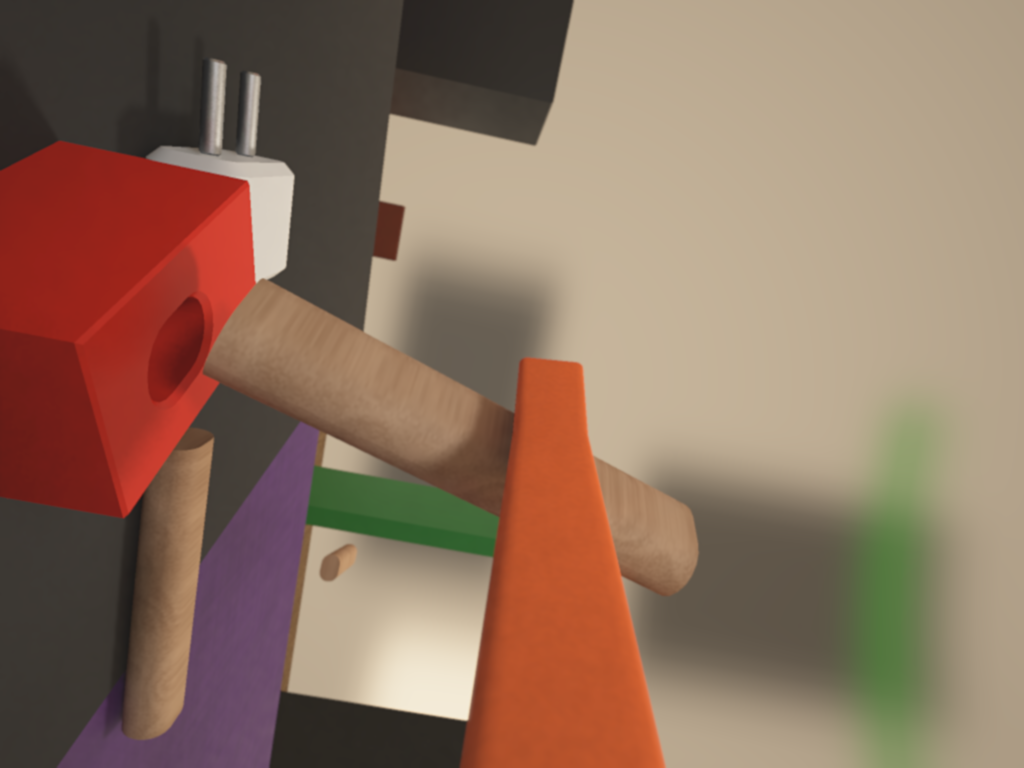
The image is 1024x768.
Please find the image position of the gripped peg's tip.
(234, 324)
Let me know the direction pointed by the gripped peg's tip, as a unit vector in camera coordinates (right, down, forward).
[-0.84, -0.46, -0.27]
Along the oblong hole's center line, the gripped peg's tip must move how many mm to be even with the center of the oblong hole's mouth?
8 mm
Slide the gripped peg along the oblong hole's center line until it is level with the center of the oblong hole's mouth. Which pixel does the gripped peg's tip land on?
(178, 314)
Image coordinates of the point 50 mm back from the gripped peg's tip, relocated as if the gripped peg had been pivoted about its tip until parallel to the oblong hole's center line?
(577, 391)
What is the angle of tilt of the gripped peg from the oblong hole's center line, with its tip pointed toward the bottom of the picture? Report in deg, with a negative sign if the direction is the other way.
-17
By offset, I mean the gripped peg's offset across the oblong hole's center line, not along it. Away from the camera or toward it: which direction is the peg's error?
Toward the camera.
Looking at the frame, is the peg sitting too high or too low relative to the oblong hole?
Too high
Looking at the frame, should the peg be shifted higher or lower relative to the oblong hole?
Lower
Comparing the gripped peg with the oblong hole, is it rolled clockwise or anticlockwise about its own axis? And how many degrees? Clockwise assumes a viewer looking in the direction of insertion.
0°
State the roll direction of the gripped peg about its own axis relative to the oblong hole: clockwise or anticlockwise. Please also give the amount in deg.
0°
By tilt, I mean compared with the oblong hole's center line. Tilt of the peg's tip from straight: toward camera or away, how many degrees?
Toward, 13°
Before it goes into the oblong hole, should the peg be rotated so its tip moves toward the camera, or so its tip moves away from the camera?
It should be rotated so its tip moves away from the camera.
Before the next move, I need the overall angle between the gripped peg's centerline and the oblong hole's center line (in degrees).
21°
